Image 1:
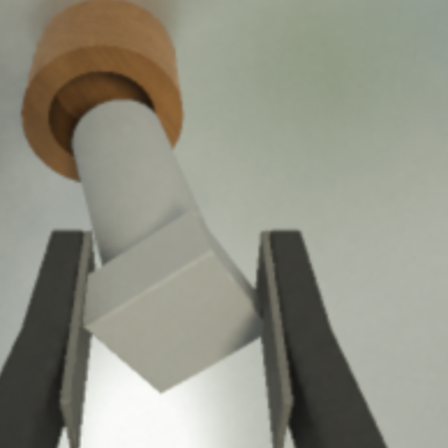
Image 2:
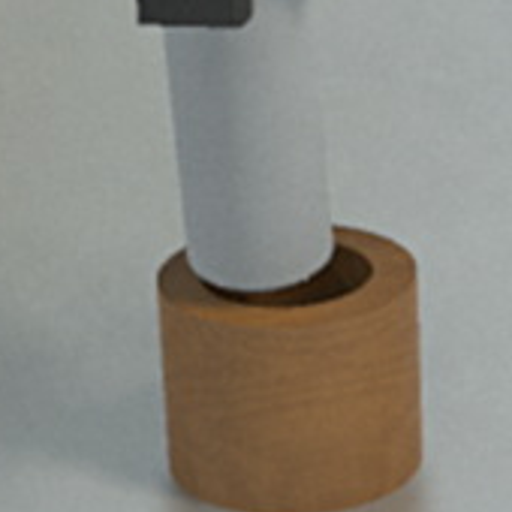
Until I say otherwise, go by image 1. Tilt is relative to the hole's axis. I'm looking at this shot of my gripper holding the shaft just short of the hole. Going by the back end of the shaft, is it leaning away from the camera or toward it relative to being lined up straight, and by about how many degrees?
Toward the camera, 2°
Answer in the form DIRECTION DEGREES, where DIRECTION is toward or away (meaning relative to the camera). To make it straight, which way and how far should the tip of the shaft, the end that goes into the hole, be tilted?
toward 2
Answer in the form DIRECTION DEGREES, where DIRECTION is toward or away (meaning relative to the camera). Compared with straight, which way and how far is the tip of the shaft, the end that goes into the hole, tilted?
away 2
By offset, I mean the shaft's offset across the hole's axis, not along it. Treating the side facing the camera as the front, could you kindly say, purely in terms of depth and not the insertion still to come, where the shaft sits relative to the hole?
Behind it
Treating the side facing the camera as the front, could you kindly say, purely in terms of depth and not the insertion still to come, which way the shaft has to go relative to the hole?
Toward the front
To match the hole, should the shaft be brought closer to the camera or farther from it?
Closer
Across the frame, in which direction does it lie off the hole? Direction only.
right
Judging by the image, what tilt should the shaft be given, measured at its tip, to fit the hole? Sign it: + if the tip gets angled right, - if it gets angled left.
10°
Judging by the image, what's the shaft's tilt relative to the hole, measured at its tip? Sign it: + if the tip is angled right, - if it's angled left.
-10°
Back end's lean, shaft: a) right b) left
a
